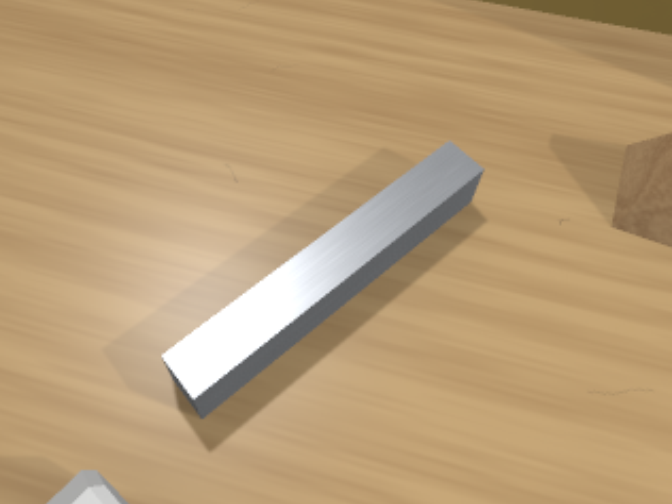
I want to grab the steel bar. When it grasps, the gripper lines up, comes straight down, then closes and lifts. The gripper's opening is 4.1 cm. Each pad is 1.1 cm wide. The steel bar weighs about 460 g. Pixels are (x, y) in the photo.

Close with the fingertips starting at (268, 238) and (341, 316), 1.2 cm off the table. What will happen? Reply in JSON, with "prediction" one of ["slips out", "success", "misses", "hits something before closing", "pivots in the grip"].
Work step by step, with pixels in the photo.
Way in: clear.
The fingers overlap it by 1.2 cm from their tips.
Width at the pads: 1.8 cm
Once gripped, the pads press on it head-on.
Weight: about 460 g
Center of mass: (335, 269), 1.1 cm horizontally from the middle of where it's gripped
The pads can hold that.
Answer: {"prediction": "success"}
